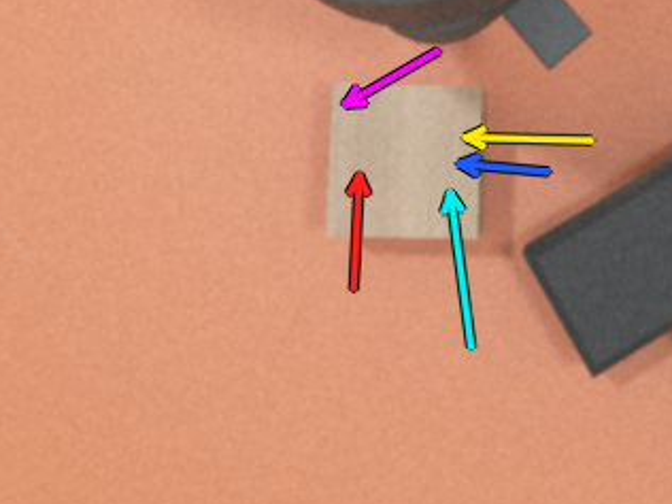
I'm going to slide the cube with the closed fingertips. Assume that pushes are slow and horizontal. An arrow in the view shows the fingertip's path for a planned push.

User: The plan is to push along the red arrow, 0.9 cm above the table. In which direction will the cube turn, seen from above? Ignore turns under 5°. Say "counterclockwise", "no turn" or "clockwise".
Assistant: clockwise

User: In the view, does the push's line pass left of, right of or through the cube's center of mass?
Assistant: Left of it

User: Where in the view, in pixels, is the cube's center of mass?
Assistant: [411, 159]

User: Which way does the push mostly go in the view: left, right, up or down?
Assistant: up

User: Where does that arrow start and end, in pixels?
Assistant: From [353, 288] to [359, 175]
